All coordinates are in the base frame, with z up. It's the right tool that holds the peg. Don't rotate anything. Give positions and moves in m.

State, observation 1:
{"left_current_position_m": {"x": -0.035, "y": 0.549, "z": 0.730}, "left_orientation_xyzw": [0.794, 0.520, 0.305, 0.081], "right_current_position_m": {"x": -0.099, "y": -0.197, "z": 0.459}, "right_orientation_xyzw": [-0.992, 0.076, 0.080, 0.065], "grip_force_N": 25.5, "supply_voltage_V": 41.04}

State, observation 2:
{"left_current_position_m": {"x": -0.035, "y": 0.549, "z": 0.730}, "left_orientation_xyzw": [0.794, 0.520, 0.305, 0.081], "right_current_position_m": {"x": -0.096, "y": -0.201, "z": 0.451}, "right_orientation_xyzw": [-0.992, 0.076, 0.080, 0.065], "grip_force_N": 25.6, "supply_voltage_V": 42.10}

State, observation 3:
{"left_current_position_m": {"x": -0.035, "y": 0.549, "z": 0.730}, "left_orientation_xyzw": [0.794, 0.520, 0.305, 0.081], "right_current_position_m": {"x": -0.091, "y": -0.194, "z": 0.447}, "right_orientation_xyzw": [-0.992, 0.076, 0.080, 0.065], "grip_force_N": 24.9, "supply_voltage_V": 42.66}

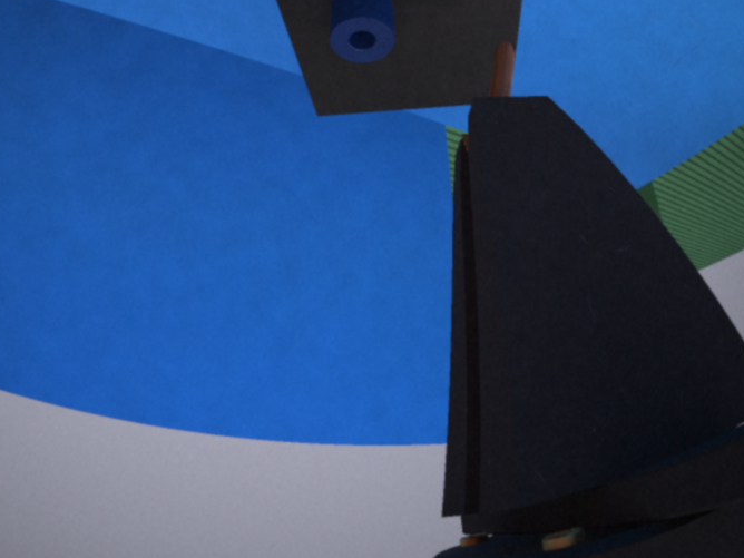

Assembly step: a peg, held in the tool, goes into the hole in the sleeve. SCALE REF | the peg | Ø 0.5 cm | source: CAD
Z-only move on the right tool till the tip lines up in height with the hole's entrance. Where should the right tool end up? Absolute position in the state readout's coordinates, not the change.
{"x": -0.091, "y": -0.194, "z": 0.444}

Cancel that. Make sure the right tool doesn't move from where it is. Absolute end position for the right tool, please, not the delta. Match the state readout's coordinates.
{"x": -0.091, "y": -0.194, "z": 0.447}
